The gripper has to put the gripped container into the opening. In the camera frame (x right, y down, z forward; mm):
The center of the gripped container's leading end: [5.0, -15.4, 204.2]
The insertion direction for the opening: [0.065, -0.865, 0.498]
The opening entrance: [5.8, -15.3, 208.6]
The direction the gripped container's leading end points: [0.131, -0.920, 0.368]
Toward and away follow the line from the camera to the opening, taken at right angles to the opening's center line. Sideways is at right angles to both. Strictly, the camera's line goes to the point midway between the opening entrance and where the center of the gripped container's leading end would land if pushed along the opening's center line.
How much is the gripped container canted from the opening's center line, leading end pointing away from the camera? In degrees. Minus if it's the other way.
-8

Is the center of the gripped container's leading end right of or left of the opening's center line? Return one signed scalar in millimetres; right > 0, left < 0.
-0.7

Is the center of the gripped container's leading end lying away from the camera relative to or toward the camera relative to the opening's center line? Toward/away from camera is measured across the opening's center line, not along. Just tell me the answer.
toward

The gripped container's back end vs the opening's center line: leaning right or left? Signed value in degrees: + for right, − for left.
-4
